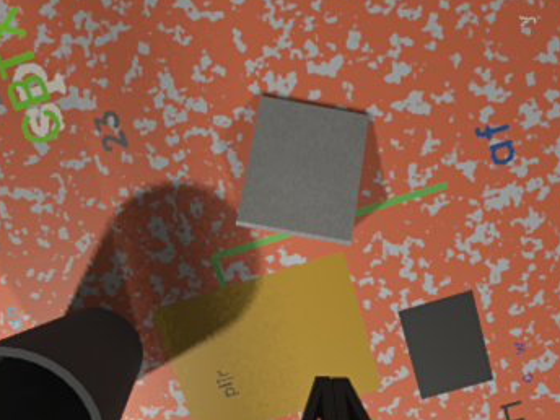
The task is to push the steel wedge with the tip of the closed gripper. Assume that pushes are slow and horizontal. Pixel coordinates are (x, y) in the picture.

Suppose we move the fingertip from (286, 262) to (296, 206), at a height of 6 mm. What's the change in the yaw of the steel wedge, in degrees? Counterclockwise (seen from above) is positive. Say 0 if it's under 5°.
0
